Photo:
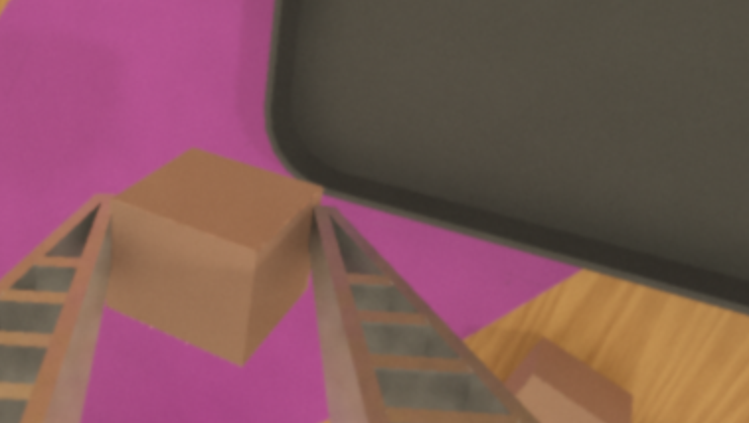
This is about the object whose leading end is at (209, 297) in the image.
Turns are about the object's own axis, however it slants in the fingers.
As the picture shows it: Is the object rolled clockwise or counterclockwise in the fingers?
Clockwise
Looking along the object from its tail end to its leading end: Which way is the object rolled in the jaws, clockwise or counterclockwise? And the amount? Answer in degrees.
27.8° clockwise
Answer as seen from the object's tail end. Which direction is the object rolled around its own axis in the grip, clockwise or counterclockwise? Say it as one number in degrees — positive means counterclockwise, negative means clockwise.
-27.8
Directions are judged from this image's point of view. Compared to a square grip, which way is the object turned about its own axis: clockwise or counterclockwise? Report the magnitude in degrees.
27.8° clockwise
